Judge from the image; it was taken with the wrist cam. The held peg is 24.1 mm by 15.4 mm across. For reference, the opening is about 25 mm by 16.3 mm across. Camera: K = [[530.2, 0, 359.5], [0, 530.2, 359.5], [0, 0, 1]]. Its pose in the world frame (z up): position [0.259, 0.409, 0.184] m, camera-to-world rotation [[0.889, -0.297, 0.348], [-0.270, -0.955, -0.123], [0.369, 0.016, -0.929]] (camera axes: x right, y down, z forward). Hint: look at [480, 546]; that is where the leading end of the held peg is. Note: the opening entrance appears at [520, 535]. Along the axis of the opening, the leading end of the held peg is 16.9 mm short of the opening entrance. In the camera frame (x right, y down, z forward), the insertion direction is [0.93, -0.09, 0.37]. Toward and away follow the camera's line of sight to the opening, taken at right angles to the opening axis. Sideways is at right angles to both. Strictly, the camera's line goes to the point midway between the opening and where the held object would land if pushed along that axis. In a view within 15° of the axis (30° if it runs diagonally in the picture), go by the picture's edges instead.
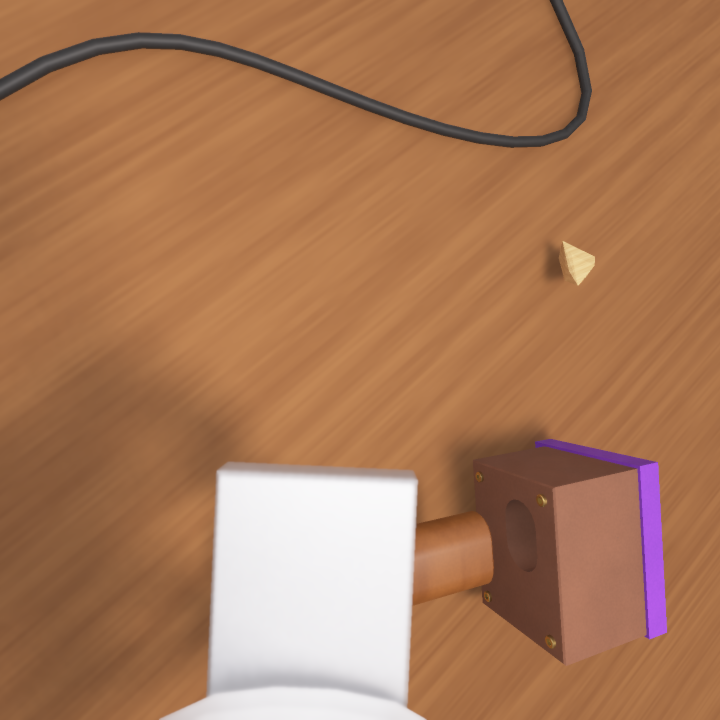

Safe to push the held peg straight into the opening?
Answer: Yes. It's lined up and straight, so push it straight in.
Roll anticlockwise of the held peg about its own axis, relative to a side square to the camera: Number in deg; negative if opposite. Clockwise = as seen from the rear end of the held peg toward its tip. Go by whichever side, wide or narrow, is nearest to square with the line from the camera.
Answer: -26
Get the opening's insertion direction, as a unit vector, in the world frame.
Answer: [0.98, -0.21, 0.00]
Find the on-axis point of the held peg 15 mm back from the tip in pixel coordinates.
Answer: [441, 556]
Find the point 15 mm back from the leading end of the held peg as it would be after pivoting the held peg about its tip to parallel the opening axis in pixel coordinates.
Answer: [441, 556]
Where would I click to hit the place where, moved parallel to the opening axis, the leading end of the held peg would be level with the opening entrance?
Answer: [521, 535]
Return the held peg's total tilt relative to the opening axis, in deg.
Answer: 0
